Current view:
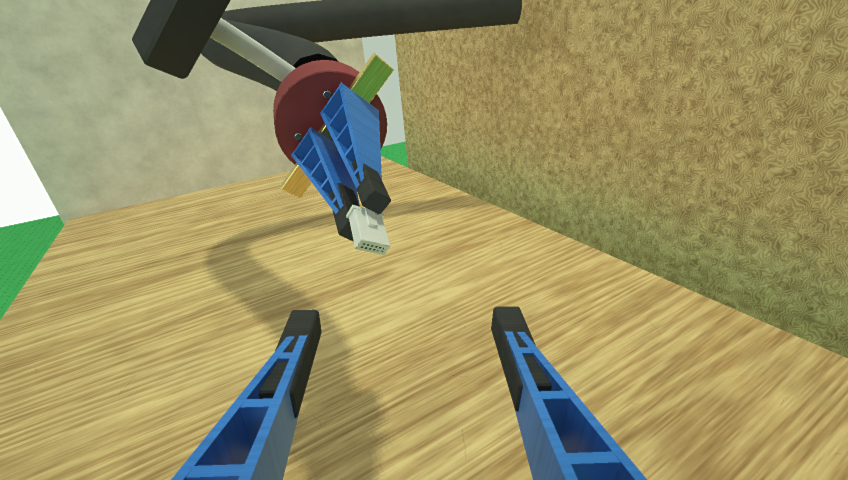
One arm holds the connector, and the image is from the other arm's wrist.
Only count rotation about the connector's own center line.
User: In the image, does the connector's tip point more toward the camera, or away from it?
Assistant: toward

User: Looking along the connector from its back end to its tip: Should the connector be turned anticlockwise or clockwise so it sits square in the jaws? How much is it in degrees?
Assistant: anticlockwise, 11 deg

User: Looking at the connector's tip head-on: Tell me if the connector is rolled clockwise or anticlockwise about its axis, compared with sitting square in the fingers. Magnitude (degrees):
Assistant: anticlockwise, 11 deg

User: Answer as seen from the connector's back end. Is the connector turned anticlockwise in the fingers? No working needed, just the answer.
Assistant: no

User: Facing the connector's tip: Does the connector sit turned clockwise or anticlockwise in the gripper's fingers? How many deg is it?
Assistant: anticlockwise, 11 deg
